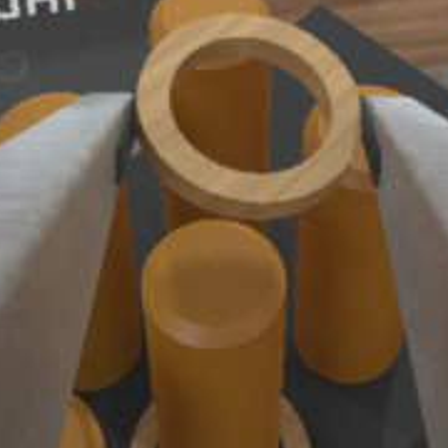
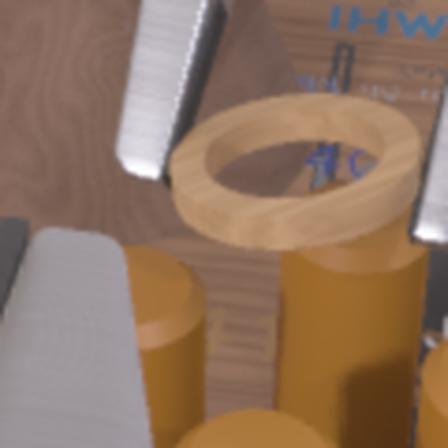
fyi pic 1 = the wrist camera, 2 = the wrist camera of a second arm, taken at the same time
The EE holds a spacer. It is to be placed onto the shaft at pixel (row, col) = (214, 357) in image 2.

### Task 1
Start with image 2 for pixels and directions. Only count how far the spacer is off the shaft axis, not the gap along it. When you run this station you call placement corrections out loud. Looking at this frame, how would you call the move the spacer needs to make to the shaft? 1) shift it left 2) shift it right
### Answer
2
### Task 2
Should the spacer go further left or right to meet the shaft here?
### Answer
right
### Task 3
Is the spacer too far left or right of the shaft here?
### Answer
left
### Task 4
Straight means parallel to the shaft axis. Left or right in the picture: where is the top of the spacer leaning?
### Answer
Left
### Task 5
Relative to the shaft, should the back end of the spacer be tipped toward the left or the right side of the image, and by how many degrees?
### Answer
Toward the right side, 8.8 degrees
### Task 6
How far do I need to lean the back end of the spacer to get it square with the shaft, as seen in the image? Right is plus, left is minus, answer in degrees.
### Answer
8.8°
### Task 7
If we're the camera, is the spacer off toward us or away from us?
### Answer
toward us
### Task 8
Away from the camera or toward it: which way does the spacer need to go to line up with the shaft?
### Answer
away
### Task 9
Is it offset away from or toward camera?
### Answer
Toward
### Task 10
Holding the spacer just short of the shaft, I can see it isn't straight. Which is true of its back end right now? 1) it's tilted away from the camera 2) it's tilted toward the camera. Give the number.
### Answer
1
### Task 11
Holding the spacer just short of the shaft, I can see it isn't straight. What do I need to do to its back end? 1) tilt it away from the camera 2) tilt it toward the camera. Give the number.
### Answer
2
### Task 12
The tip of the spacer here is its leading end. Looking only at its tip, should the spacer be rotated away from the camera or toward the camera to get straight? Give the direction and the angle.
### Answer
Away from the camera, 4.9°
